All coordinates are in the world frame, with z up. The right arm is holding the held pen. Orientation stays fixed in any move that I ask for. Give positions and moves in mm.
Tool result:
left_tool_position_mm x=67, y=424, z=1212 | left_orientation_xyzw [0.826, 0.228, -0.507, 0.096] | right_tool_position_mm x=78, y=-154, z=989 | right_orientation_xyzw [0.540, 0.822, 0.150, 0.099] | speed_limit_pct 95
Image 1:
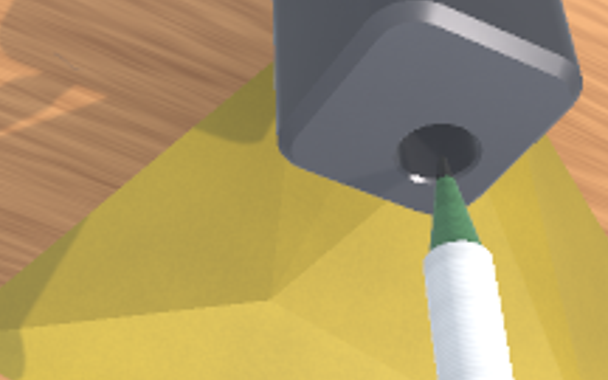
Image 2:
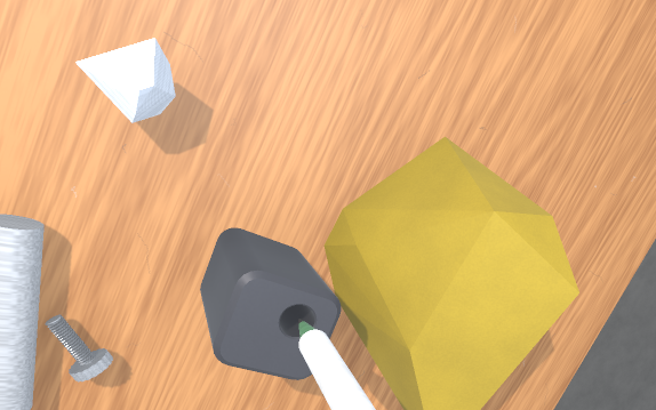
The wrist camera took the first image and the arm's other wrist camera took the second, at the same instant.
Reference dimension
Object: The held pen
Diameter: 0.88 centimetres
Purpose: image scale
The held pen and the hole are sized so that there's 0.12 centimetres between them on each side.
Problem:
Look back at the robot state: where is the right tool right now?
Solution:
x=78, y=-154, z=989
